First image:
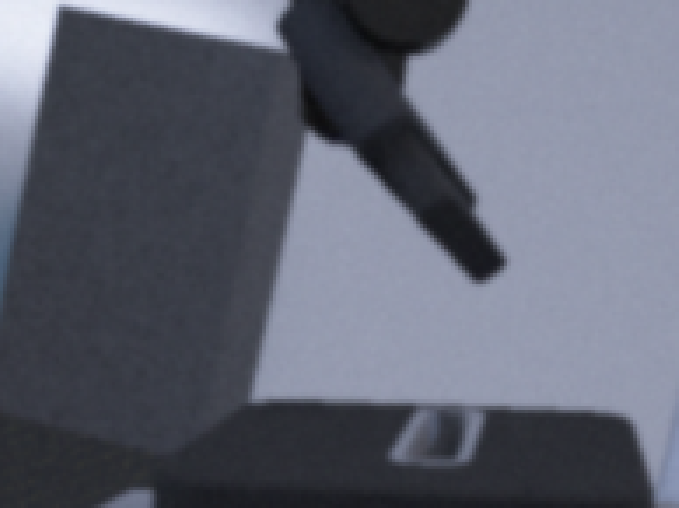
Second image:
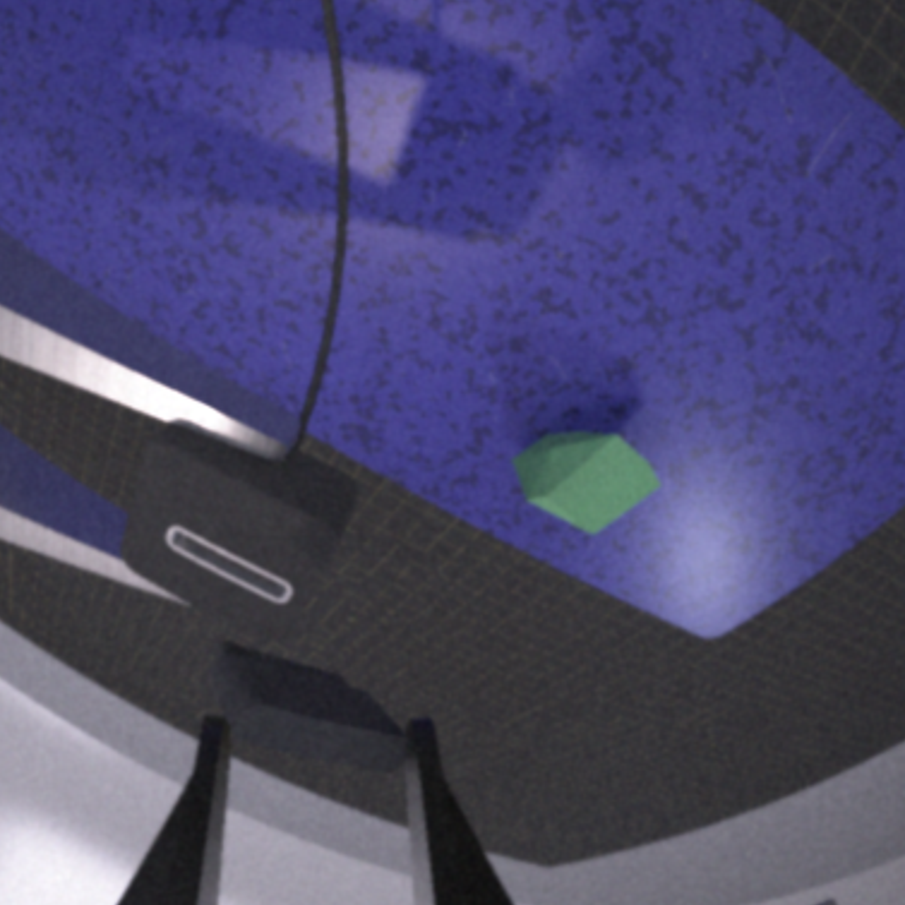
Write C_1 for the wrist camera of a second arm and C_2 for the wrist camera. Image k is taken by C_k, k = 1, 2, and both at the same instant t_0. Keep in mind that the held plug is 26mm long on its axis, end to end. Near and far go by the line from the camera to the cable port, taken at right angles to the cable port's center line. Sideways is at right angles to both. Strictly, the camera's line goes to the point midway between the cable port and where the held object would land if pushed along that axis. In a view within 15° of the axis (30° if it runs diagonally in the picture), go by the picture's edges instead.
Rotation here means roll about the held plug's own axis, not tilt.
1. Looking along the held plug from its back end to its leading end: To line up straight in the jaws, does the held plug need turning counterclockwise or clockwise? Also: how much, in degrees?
counterclockwise, 25°
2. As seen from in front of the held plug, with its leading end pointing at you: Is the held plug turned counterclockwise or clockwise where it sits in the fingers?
counterclockwise
